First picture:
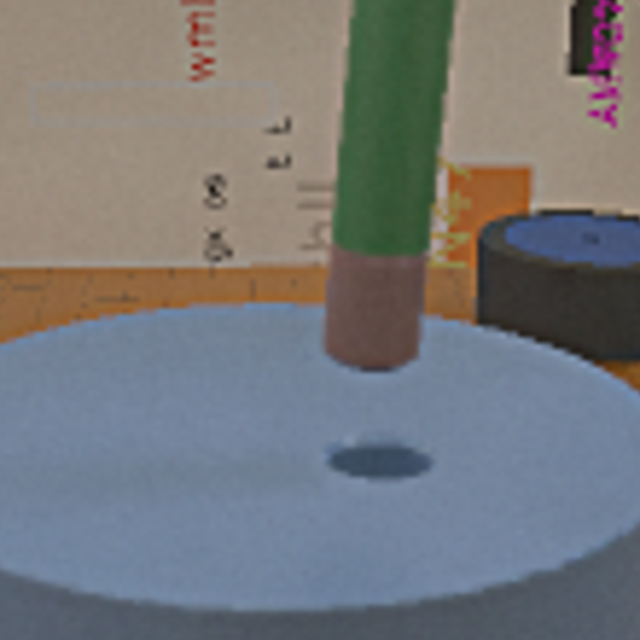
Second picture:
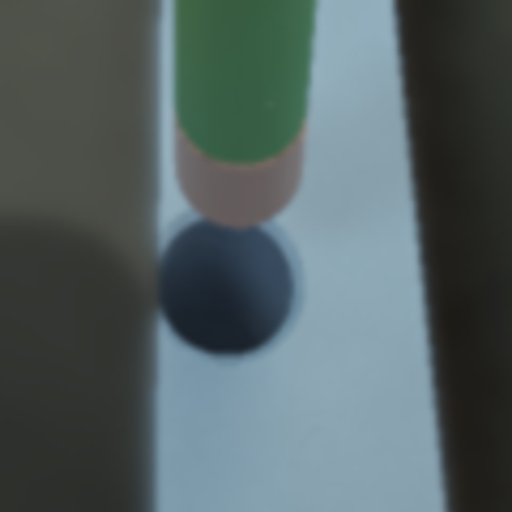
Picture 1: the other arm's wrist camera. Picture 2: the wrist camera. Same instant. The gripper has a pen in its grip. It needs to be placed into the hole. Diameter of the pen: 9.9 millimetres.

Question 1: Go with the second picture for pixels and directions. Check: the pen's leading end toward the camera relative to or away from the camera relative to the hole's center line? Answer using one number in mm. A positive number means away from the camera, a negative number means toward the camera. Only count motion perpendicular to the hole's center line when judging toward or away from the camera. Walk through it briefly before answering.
The second picture: lower end at [238, 168], hole at [225, 281]
The first picture: lower end at [369, 357], hole at [381, 456]
Let g be the gap along the axis, d the offset away from the second picture's camera, and s the offset to the right in the second picture
s ≈ -0.8 mm
In the second picture it looks 8.0 mm out along the axis: 0.35 g + 0.94 d + 0.01 s = 8.0
In the first picture it looks 9.9 mm out along the axis: 0.93 g - 0.32 d + 0.21 s = 9.9
Solving: g = 12.2 mm, d = 4.0 mm
=> 4.0
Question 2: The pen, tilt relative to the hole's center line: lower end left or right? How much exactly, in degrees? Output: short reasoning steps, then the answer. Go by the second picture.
Lower end at [238, 168]
20 mm back along its center line: [242, 51]
If it were straight, that would be at [262, 55]
The difference has a component of 19.9 px left
At about 14.33 px/mm, that's 19.9 / 14.33 = 1.4 mm
Its top leans asin(1.4 / 20) = 4° that way, so its lower end points right
=> 4° right
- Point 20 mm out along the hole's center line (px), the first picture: [386, 273]
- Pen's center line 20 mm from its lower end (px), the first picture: [387, 167]
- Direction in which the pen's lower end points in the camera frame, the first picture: [-0.11, 0.90, 0.42]
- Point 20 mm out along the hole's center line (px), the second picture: [247, 181]
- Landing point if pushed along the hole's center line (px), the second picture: [225, 229]
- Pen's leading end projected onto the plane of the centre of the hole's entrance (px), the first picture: [366, 469]
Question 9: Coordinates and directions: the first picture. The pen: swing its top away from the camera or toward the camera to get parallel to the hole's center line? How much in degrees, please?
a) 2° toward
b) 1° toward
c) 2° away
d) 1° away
c
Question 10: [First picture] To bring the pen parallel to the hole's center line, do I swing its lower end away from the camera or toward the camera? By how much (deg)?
2° toward
